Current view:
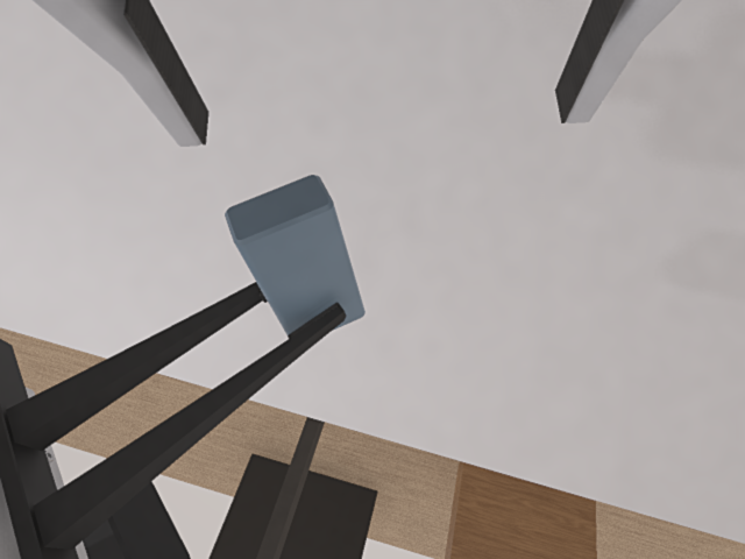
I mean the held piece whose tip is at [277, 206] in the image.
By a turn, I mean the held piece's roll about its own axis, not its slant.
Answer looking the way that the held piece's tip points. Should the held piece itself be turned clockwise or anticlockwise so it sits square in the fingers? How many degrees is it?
11° clockwise
